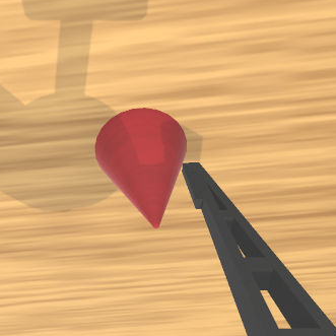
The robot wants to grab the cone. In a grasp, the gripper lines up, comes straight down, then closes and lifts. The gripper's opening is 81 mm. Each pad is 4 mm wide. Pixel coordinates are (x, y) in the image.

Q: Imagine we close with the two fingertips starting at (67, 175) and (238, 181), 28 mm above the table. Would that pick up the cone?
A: Yes
